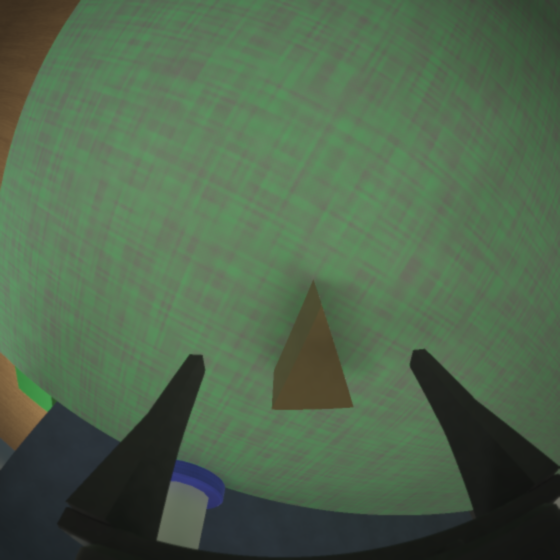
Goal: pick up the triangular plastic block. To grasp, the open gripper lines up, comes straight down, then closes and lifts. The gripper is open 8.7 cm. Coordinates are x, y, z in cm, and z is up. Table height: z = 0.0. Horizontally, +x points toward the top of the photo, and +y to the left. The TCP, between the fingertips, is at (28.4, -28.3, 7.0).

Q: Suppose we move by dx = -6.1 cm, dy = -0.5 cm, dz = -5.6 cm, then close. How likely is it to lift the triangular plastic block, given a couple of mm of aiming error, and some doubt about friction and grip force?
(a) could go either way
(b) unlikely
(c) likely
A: a
